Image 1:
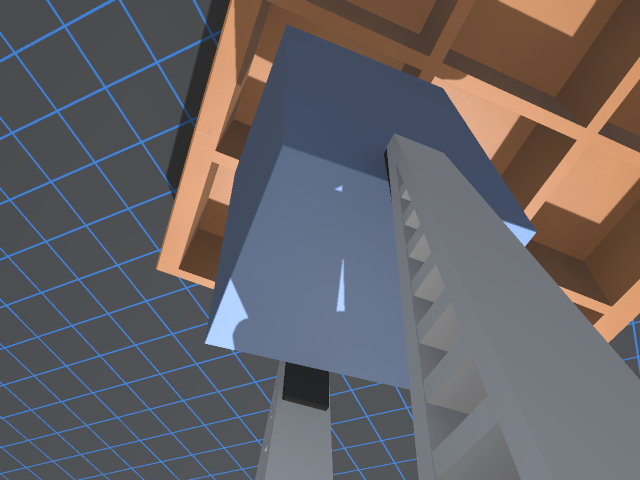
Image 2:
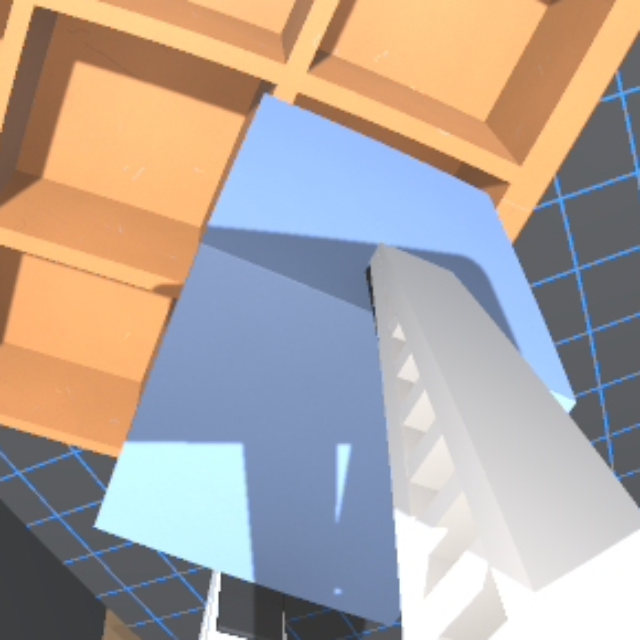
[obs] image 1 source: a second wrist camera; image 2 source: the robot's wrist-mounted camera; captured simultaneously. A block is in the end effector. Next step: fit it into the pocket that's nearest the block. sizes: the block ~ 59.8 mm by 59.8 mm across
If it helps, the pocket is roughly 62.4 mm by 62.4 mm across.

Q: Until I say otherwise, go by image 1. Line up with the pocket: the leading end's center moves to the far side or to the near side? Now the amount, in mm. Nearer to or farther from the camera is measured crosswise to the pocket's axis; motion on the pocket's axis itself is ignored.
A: 2.0 mm to the near side
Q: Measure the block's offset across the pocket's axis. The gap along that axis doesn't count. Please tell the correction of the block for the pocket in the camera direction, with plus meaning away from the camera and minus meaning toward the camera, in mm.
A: -2.0 mm
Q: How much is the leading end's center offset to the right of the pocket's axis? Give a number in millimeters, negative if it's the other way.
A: 9.5
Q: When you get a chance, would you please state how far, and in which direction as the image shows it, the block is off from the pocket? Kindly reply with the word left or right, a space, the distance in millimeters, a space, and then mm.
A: right 9.5 mm
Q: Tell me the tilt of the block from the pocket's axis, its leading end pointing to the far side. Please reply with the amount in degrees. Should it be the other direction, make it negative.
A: -2
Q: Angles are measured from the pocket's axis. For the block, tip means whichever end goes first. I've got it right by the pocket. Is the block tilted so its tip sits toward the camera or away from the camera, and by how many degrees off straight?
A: Tip toward the camera, 2°
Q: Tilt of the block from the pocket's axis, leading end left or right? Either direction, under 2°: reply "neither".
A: Left
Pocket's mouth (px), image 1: (312, 113)
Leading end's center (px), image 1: (334, 132)
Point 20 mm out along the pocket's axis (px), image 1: (308, 132)
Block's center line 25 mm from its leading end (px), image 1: (339, 164)
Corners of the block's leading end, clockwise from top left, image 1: (286, 23), (443, 88), (371, 216), (234, 172)
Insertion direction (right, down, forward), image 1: [0.07, -0.55, 0.83]
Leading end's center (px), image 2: (329, 243)
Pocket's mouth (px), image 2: (358, 236)
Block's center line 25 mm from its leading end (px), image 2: (326, 288)
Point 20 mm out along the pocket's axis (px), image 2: (368, 273)
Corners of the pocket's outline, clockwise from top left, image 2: (297, 91), (511, 183), (406, 357), (210, 292)
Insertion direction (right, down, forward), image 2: [-0.02, -0.64, 0.77]
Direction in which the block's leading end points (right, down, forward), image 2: [0.09, -0.59, 0.80]
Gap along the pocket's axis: 10.6 mm
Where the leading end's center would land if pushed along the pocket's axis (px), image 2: (325, 225)
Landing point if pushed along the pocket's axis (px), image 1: (335, 122)
